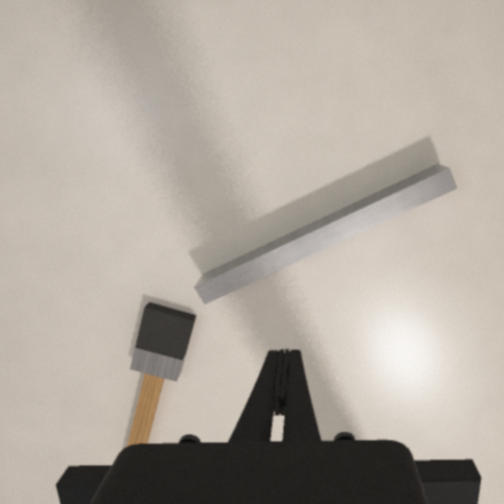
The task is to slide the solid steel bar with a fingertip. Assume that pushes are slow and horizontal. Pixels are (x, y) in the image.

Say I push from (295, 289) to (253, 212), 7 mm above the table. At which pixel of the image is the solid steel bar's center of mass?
(320, 234)

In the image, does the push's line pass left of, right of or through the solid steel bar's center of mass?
Left of it

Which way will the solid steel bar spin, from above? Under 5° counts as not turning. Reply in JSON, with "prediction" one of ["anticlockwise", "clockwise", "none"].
{"prediction": "clockwise"}
